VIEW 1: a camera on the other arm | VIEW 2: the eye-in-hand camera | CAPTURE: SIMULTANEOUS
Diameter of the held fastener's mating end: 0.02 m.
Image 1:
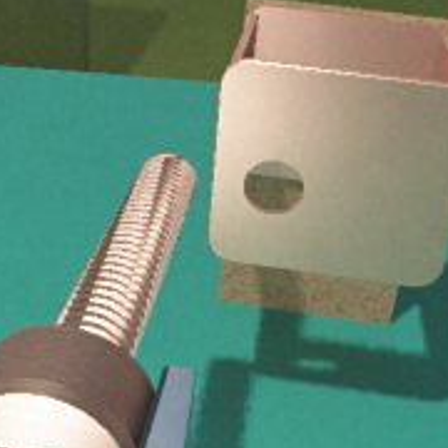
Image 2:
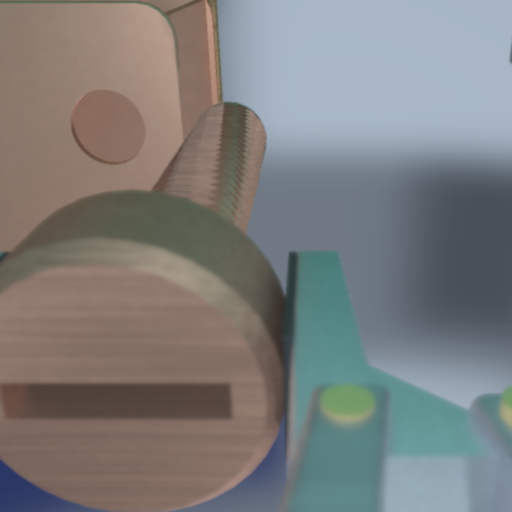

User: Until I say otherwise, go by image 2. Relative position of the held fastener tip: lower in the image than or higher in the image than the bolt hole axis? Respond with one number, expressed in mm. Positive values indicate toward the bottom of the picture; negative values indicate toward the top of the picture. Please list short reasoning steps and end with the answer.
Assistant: Tip at (231, 137), bolt hole at (108, 128)
Gap along the axis ≈ 5.7 mm
Pushed straight in, it lands at (233, 132)
Its miss has a component of 4.7 px toward the bottom of the picture
Scale that way ≈ 3.61 px/mm
Offset = 4.7 / 3.61 = 1.3 mm
Final answer: 1.3
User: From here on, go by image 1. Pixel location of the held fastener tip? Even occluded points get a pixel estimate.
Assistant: (169, 178)
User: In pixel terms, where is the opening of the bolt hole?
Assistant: (273, 187)
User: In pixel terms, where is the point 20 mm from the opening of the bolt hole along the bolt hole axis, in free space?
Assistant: (268, 216)
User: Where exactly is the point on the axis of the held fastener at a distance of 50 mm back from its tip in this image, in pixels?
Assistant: (133, 257)
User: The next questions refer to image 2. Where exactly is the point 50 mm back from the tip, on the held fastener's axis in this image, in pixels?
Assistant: (206, 195)
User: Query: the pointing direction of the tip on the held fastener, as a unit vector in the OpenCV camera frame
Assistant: [0.00, -0.48, 0.88]
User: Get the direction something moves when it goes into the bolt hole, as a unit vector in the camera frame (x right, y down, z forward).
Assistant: [0.00, -0.48, 0.88]
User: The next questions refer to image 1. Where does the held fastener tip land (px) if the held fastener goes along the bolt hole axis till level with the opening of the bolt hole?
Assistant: (172, 171)
